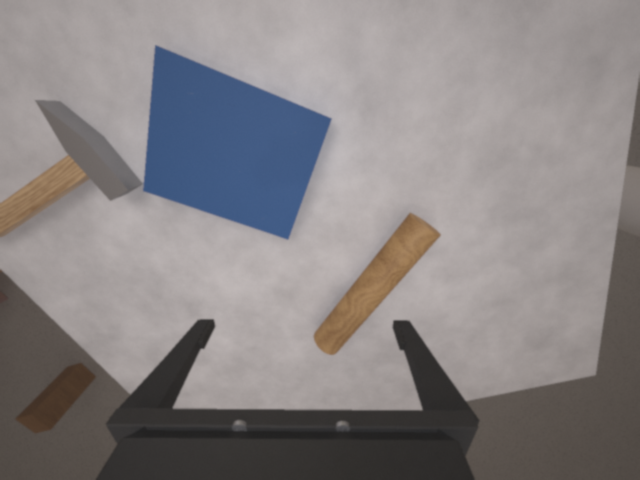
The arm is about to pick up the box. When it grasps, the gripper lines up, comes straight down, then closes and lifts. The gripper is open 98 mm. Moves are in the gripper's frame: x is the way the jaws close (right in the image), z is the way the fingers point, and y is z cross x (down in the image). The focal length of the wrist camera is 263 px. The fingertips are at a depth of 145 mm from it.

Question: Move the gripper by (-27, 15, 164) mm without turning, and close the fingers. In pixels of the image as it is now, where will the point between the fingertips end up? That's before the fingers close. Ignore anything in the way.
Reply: (289, 229)

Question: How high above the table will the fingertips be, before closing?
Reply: 7 mm

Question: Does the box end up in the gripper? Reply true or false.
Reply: false

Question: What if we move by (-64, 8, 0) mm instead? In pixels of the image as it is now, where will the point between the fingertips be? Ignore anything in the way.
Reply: (191, 332)

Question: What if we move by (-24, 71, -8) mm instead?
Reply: (267, 416)

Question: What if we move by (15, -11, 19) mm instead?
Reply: (330, 285)

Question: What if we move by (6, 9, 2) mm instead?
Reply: (314, 333)

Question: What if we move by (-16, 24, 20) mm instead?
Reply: (282, 328)

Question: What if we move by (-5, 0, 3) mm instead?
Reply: (295, 319)

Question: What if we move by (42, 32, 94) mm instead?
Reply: (356, 276)

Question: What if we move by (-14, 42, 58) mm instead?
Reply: (292, 311)
